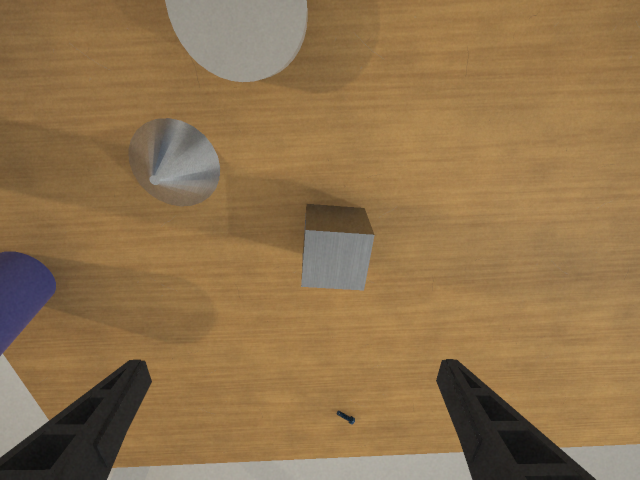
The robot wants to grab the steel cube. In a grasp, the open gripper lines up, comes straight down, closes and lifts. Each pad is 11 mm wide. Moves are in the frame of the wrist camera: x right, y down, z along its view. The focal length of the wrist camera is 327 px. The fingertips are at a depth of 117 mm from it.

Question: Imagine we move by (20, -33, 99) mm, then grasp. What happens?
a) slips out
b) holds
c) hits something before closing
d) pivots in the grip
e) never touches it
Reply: e

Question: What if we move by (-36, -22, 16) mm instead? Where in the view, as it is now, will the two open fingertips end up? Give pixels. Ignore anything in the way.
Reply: (80, 300) and (335, 301)

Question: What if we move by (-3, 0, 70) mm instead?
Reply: (208, 321) and (389, 321)

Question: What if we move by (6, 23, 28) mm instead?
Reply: (197, 397) and (429, 396)
